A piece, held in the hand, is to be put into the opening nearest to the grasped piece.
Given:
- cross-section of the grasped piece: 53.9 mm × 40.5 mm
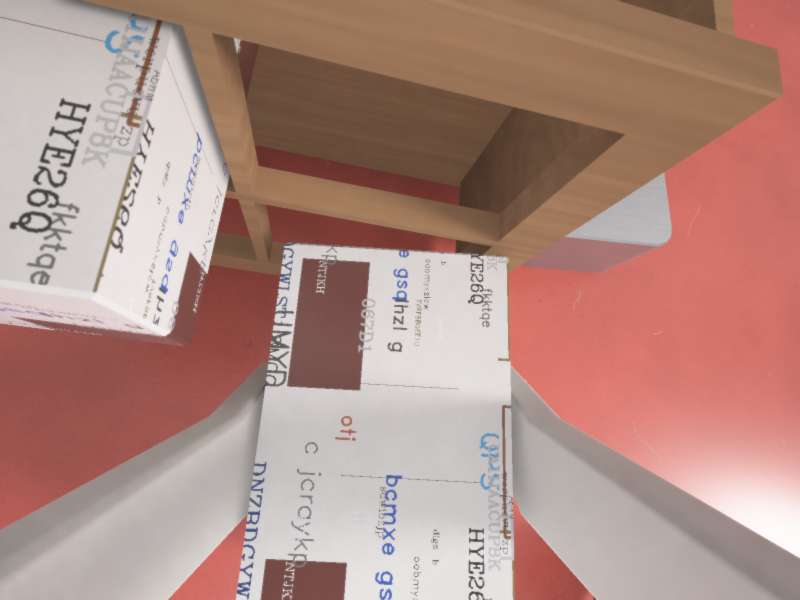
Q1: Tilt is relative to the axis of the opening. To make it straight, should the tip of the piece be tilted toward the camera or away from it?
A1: The tip should be tilted 2.1° toward the camera.
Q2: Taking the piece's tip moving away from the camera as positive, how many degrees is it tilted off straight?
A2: 2.1°
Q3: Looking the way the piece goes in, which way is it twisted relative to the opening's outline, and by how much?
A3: Counterclockwise, 10.2°
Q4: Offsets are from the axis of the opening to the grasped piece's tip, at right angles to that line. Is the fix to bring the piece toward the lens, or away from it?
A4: Toward the lens, 2 mm.
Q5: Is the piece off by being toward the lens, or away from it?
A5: Away from the lens, 2 mm.
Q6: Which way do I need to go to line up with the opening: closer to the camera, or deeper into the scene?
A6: Closer to the camera.
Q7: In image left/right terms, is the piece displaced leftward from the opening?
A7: No
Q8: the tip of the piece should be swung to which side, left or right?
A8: right
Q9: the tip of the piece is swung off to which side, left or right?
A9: left
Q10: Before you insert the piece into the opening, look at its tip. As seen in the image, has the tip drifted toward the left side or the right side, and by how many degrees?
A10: The left side, 2.8 degrees
